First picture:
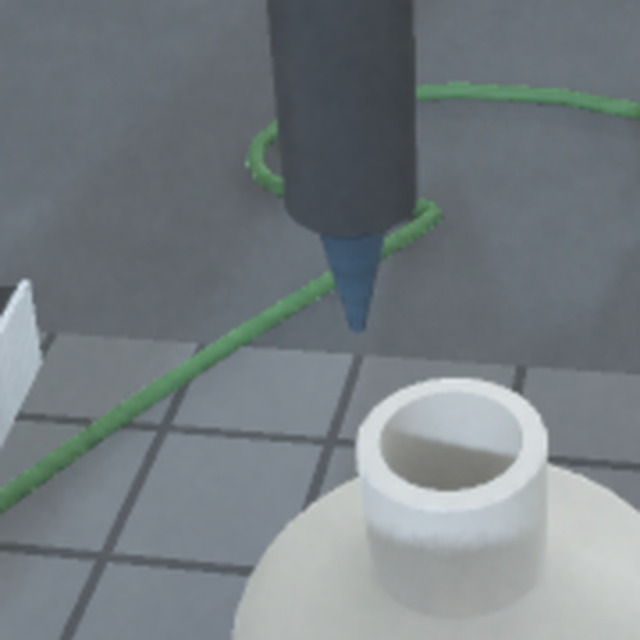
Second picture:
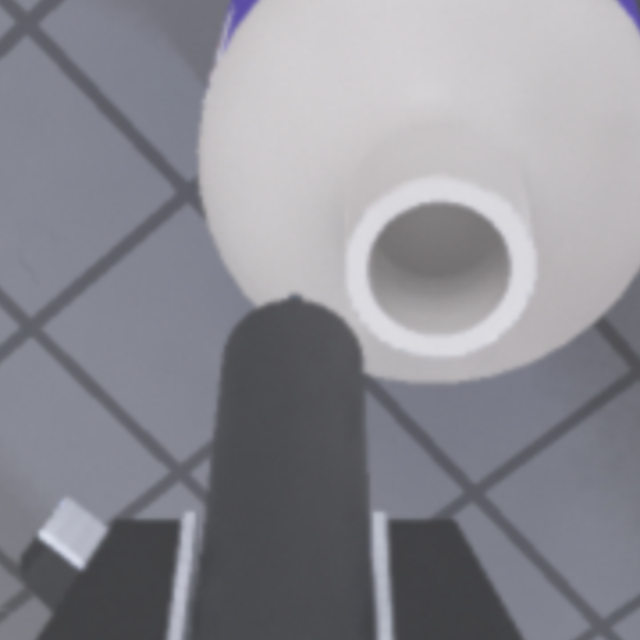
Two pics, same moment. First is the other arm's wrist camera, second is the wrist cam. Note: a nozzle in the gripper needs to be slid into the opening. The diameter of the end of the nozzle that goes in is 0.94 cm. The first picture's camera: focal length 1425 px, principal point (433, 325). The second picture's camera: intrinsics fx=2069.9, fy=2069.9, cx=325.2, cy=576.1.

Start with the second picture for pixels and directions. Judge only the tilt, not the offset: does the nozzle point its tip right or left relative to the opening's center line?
Left

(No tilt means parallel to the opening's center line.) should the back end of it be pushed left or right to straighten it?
left

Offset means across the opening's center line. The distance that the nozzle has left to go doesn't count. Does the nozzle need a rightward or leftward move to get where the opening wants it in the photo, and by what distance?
Rightward, 16.7 mm

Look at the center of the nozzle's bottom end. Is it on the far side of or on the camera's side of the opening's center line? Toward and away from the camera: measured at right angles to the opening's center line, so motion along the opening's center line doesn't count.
Far side

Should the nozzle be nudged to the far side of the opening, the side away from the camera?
No

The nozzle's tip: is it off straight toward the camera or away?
Away, by 3°.

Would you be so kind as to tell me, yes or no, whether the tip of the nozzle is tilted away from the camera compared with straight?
Yes
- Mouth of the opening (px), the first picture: (451, 439)
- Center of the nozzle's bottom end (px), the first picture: (357, 328)
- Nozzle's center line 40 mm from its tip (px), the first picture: (342, 35)
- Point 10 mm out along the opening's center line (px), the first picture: (446, 376)
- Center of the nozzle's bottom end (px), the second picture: (295, 300)
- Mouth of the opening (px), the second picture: (439, 270)
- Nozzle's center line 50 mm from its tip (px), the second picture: (288, 492)
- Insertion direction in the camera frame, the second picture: [0.03, -0.52, 0.86]
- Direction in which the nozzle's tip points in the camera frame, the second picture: [0.00, -0.48, 0.88]
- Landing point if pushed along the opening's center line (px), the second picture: (298, 274)
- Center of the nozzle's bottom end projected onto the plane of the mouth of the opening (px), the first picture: (363, 374)

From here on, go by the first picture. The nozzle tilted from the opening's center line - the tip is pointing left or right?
Left
